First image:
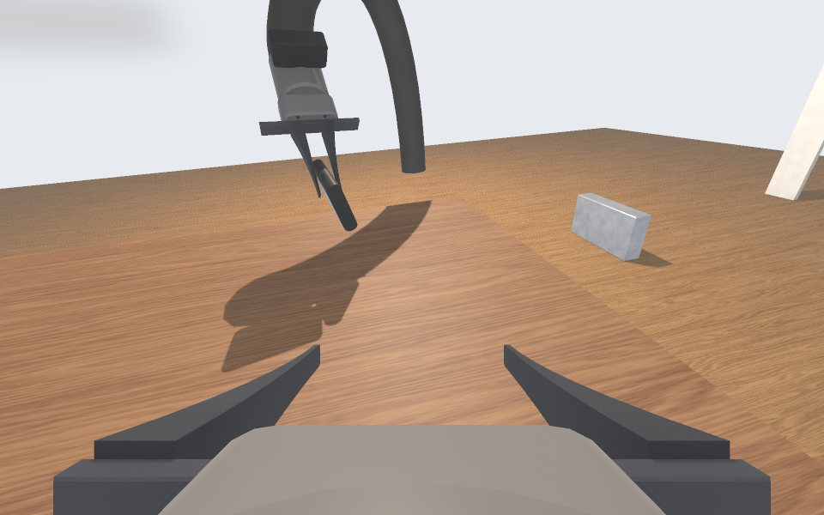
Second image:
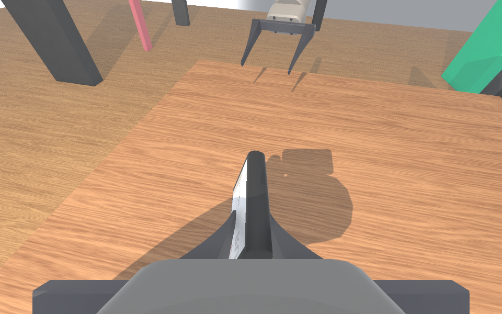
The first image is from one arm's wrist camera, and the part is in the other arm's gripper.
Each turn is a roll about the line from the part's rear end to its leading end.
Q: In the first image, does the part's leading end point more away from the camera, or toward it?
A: toward
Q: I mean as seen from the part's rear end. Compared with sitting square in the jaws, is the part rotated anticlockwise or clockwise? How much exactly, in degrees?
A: 19° clockwise
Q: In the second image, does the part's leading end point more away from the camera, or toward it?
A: away
